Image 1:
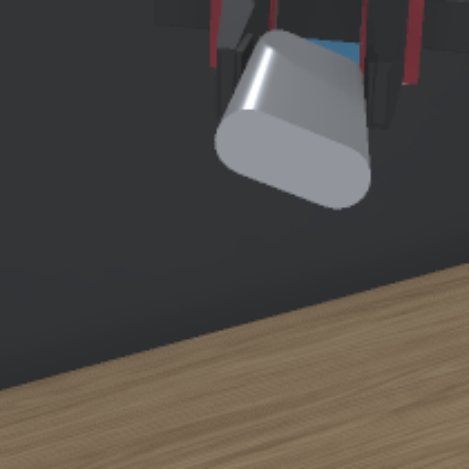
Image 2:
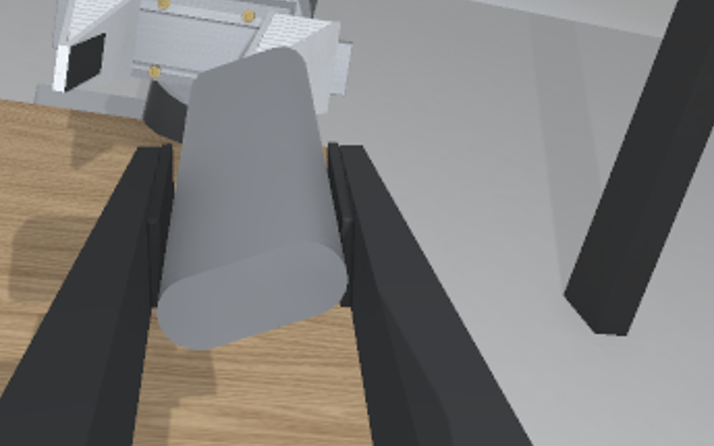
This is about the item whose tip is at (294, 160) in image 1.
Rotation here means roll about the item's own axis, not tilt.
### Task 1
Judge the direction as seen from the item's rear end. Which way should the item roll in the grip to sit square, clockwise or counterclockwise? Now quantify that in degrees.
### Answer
19° clockwise
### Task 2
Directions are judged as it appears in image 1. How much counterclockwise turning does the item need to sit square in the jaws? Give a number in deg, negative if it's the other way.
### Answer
19
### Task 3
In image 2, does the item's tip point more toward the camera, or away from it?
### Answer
away
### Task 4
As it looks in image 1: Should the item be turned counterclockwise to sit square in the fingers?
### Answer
yes
